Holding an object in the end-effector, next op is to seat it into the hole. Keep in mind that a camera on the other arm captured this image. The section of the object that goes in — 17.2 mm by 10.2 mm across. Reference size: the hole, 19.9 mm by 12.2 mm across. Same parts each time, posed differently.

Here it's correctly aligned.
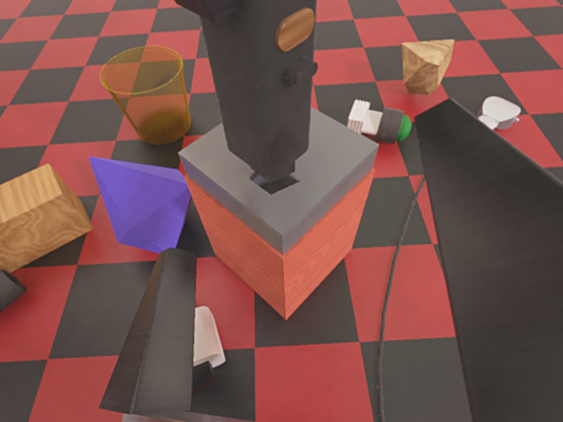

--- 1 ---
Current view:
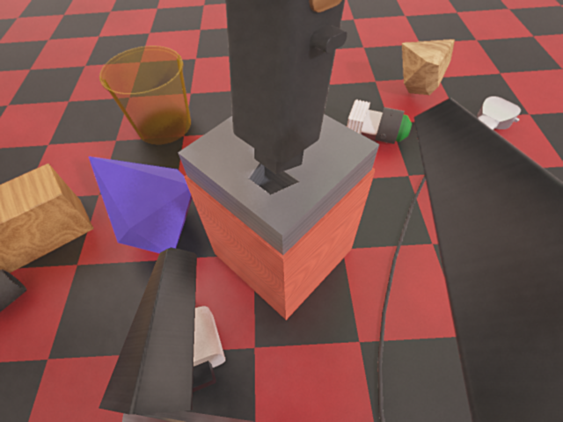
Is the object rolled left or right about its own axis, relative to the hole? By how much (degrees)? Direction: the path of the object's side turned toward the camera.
0.0°
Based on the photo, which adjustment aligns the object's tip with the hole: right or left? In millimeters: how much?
Left, 2.1 mm

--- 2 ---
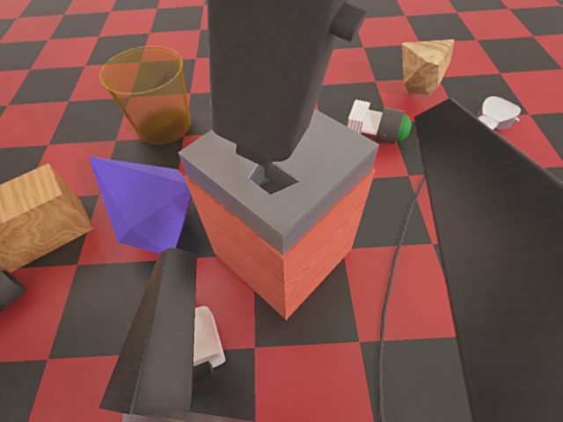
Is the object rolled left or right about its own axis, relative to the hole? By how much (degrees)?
Right, 18.0°
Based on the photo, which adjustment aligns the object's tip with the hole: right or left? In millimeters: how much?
Right, 3.4 mm

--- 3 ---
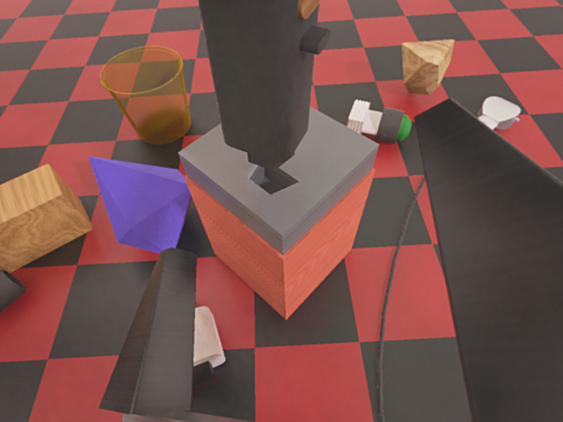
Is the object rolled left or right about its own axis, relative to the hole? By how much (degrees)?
Right, 17.6°
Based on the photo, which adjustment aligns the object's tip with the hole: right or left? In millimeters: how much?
Right, 0.5 mm

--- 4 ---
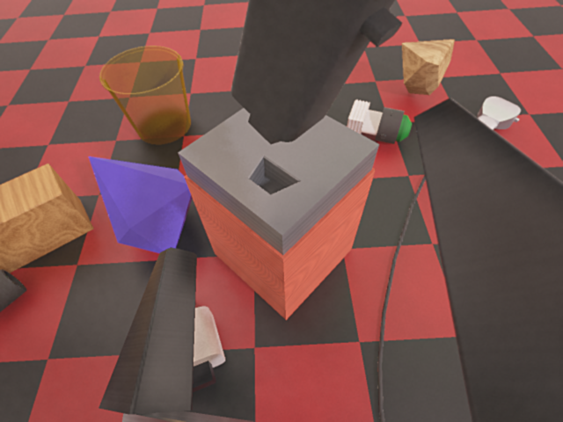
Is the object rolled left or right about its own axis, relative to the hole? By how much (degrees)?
Right, 1.3°
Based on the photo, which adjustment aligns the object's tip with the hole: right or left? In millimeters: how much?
Left, 1.2 mm
